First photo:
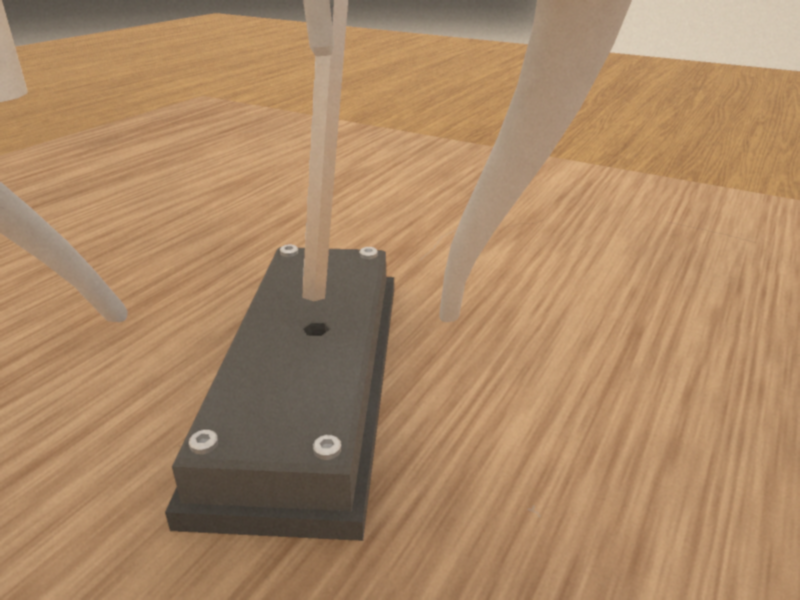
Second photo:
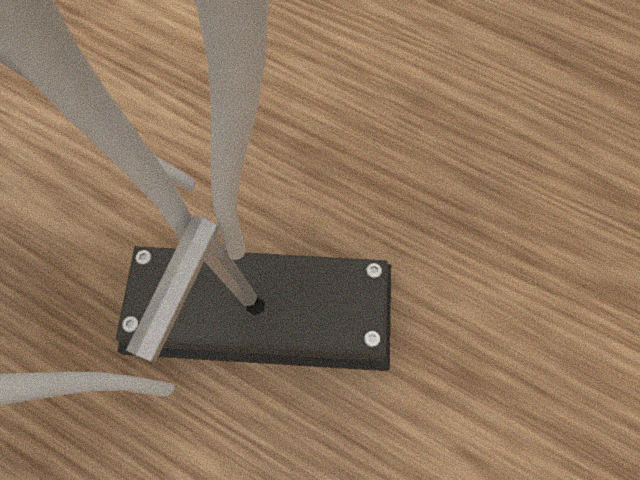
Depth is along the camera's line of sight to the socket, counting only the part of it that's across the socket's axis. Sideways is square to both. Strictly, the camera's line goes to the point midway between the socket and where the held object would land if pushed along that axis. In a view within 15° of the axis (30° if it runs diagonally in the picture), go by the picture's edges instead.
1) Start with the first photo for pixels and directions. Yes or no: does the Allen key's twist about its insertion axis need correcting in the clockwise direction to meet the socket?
No
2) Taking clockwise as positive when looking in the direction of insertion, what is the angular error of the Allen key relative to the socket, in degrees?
19°
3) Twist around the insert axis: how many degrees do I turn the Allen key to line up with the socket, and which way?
19°, counterclockwise
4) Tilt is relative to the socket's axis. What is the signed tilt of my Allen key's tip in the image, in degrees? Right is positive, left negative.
-7°
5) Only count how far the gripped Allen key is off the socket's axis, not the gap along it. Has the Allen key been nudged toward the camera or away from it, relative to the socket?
Toward it
